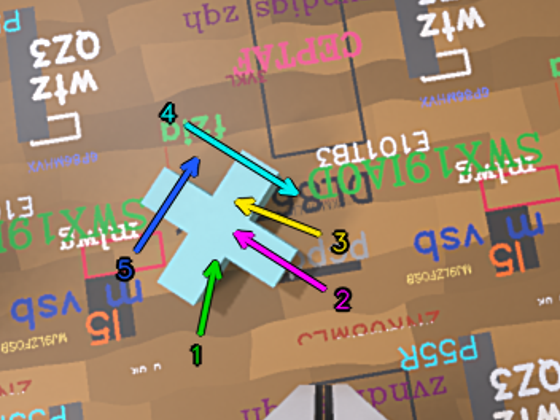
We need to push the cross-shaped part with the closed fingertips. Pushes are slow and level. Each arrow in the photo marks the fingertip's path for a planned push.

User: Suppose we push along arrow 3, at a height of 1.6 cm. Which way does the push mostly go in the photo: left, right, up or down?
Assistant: left

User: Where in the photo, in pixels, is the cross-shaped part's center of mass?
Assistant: (223, 227)

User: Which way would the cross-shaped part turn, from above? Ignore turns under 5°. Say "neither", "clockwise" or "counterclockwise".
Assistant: counterclockwise
